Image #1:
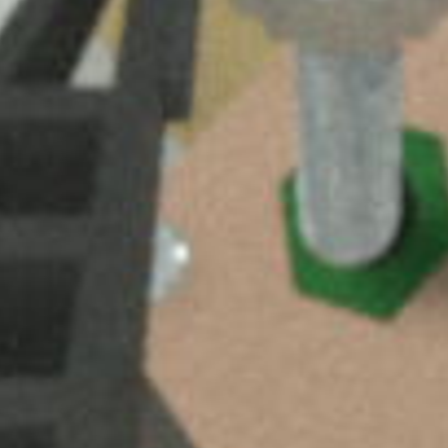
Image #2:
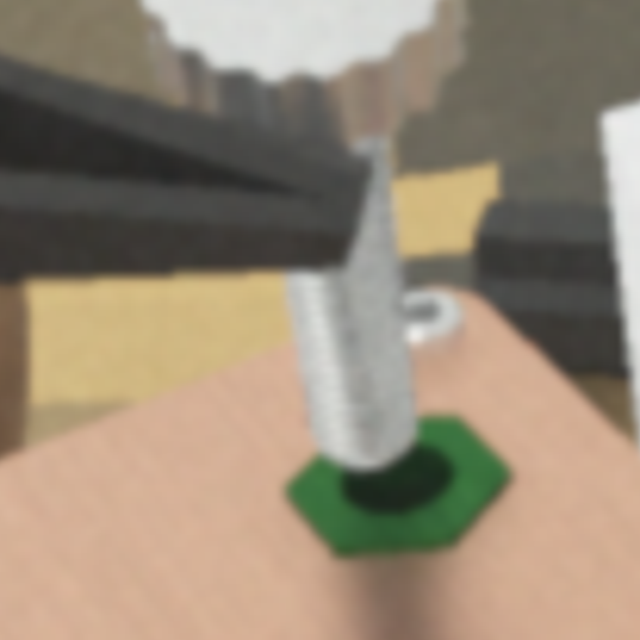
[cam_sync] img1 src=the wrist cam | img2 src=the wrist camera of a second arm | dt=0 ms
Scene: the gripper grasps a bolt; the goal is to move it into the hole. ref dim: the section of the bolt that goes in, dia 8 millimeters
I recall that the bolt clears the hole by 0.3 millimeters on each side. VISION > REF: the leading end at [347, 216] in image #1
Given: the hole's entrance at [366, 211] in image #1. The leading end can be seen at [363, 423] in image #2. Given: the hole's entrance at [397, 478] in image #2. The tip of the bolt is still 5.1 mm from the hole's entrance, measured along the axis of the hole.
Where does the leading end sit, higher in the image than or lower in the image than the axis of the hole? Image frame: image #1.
lower

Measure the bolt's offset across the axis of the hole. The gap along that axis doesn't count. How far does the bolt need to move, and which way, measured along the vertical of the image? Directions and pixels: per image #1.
1.7 mm toward the top

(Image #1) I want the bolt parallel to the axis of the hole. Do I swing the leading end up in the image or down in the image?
up

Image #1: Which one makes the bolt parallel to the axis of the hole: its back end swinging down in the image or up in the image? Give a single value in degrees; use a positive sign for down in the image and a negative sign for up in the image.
8

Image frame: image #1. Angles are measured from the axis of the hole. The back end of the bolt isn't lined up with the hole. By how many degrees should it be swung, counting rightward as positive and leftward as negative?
-20°

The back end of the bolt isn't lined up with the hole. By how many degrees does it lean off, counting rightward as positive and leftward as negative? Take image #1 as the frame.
+20°
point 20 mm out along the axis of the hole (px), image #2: [357, 250]
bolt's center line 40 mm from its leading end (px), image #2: [316, 82]
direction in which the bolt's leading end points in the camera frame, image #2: [0.05, 0.59, 0.80]
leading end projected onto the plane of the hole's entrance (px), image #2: [373, 479]
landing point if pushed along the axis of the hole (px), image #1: [368, 233]

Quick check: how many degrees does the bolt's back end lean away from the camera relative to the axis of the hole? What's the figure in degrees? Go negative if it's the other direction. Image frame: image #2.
-21

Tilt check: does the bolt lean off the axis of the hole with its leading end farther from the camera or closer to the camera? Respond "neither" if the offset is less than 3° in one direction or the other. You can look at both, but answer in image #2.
farther
